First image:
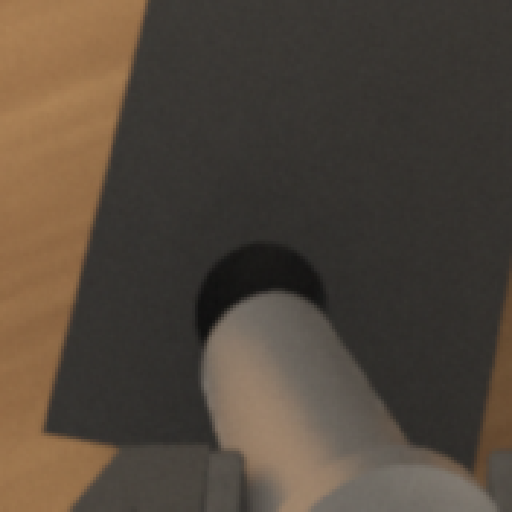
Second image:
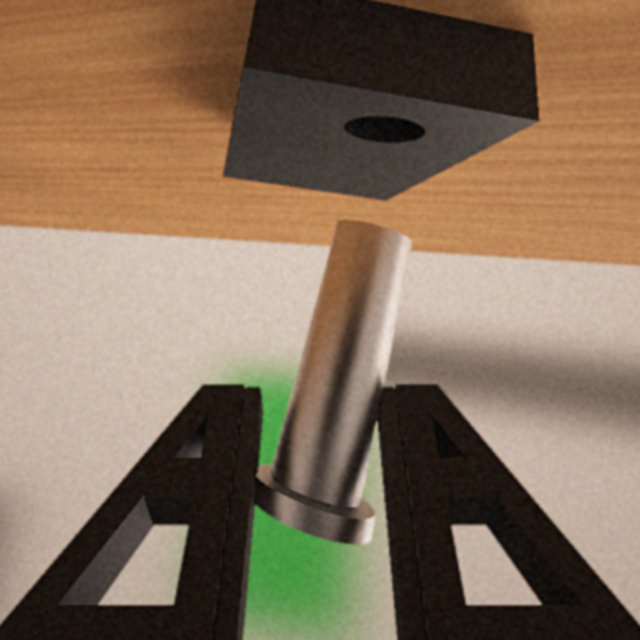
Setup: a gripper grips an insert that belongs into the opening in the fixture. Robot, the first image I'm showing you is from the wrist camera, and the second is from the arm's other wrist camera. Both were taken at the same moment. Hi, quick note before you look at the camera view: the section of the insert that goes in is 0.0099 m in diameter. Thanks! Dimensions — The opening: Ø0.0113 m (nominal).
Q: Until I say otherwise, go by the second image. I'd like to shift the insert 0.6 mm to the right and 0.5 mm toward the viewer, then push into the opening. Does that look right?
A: No. Swing the insert's rear end 10 degrees to the right and 3 degrees away from the viewer, pivoting on its tip. Then make that move, and slide it straight in.
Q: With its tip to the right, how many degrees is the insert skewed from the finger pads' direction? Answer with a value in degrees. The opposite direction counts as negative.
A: 16
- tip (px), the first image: [270, 363]
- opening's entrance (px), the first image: [261, 311]
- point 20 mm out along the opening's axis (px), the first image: [263, 406]
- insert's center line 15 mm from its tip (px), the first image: [318, 463]
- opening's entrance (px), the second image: [384, 130]
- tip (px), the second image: [374, 232]
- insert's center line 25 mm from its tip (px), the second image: [321, 459]
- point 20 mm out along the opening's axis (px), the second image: [375, 283]
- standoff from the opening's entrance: 13.9 mm
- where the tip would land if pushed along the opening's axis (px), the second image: [380, 131]
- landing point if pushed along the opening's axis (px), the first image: [267, 304]
